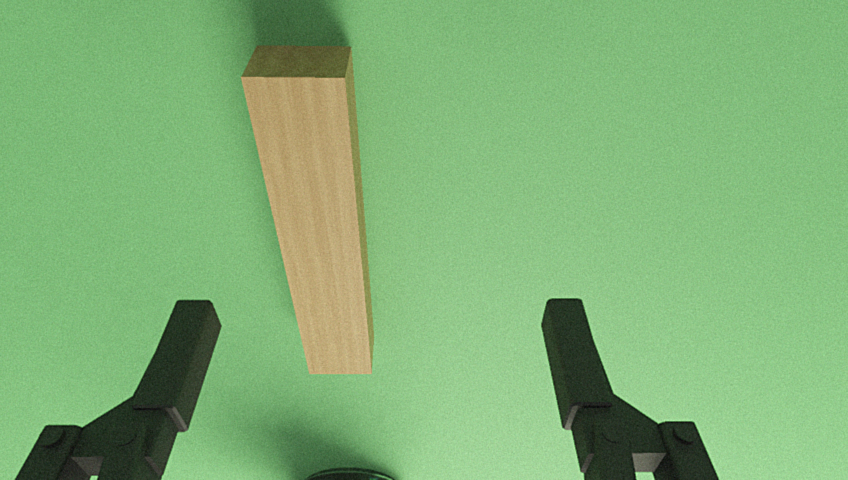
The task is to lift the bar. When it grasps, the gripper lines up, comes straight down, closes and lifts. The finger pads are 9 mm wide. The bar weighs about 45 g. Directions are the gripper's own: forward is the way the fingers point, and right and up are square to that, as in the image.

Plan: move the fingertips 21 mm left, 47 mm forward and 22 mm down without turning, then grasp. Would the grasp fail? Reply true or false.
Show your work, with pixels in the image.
Open fingertips: [209, 247] and [452, 246]
Their height above the table: 15 mm
Way in: clear.
The fingers overlap it by 5 mm from their tips.
Width at the pads: 26 mm
Once gripped, the pads press on it head-on.
Weight: about 45 g
Center of mass: [326, 243], 3 mm horizontally from the middle of where it's gripped
The pads can hold that.
Answer: false
